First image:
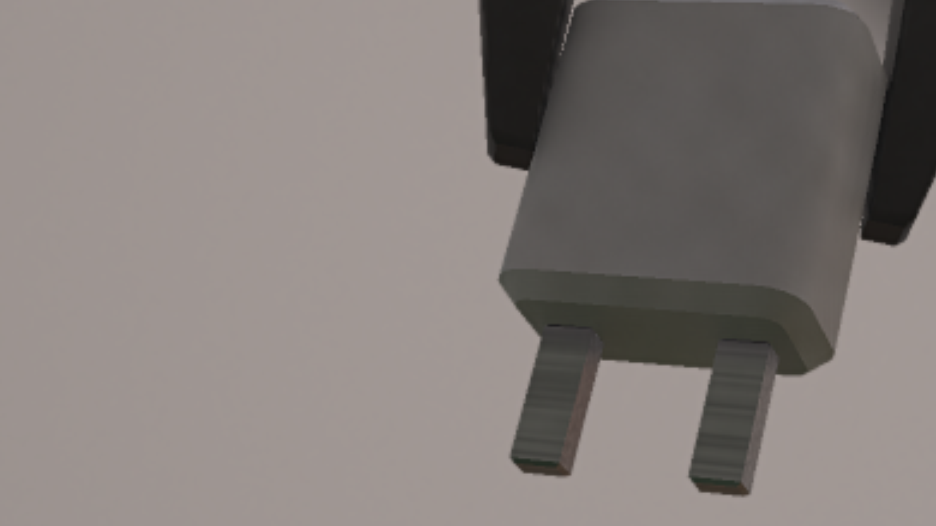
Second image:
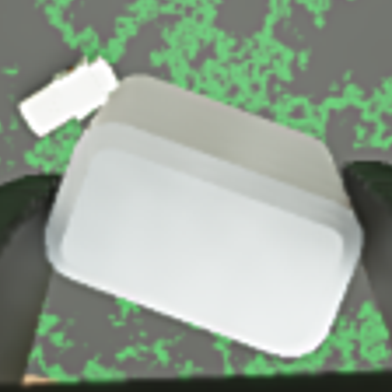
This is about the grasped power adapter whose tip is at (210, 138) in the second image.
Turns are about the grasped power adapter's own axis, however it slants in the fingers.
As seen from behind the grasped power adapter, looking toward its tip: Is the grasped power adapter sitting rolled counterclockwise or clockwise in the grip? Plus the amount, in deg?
23° clockwise
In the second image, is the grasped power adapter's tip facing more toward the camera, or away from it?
away
